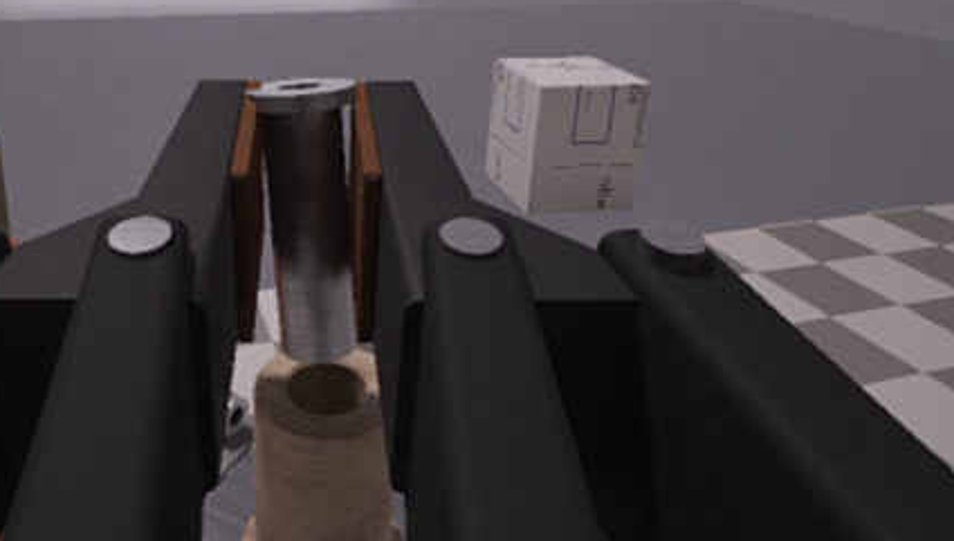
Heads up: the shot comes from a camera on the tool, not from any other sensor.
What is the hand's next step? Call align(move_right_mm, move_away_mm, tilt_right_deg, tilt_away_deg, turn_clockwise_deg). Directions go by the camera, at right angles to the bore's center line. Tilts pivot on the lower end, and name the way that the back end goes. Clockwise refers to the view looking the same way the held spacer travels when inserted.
align(1.1, 1.8, 5, -7, 0)

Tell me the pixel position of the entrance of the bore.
[326, 384]

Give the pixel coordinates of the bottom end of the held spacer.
[319, 344]

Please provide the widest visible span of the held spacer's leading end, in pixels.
77

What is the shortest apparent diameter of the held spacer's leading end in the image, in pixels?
37

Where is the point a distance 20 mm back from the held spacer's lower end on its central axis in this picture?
[307, 192]

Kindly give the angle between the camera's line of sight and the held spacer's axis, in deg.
62

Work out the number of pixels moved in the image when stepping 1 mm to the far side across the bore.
4.9

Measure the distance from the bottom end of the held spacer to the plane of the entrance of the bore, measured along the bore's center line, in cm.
0.7

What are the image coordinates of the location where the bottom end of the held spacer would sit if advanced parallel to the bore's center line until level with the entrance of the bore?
[318, 393]

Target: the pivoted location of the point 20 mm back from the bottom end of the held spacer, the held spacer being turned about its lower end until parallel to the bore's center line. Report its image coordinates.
[322, 199]

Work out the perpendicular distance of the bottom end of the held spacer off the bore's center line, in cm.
0.2
